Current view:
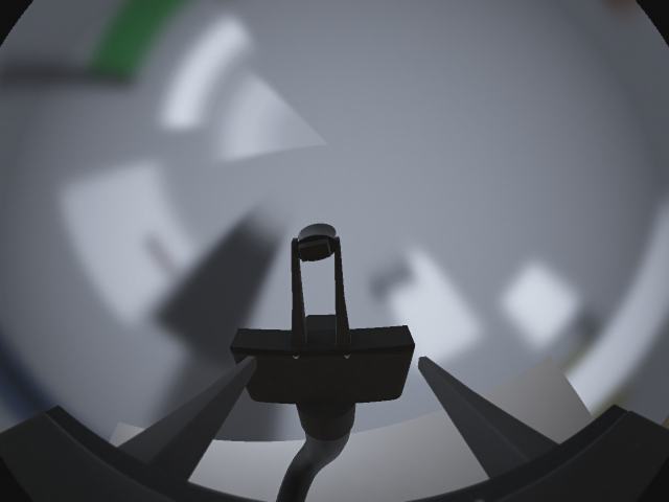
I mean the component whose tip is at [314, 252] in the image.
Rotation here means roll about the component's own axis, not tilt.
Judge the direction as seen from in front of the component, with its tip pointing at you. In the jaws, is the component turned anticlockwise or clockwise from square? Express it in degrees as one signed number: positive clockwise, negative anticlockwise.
-10
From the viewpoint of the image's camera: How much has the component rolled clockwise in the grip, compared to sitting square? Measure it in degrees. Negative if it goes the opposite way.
-10
